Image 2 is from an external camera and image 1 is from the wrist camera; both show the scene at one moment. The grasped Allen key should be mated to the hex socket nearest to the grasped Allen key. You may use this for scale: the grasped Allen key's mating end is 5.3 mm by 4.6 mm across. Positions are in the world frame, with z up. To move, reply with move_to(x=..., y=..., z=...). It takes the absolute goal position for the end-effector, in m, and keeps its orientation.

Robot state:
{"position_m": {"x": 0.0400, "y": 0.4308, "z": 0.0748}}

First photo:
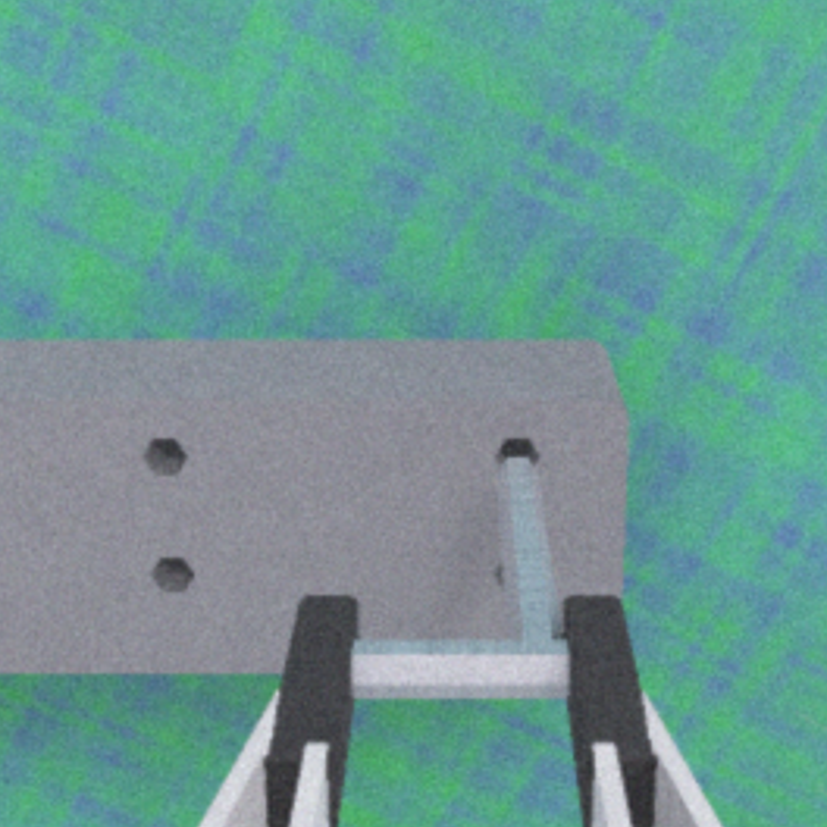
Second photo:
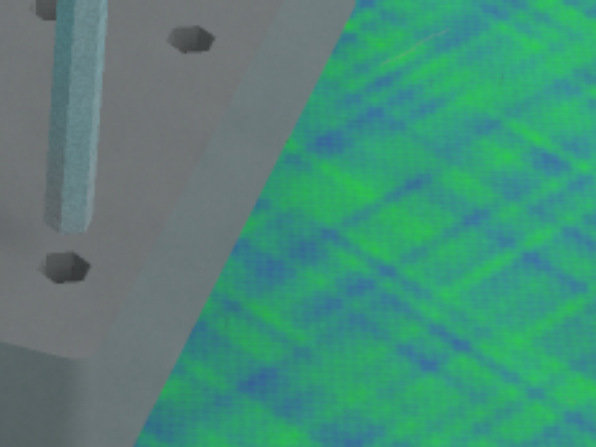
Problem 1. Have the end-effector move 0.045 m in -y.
move_to(x=0.0400, y=0.3858, z=0.0748)
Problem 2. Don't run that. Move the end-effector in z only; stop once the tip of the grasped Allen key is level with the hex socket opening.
move_to(x=0.0400, y=0.4308, z=0.0689)
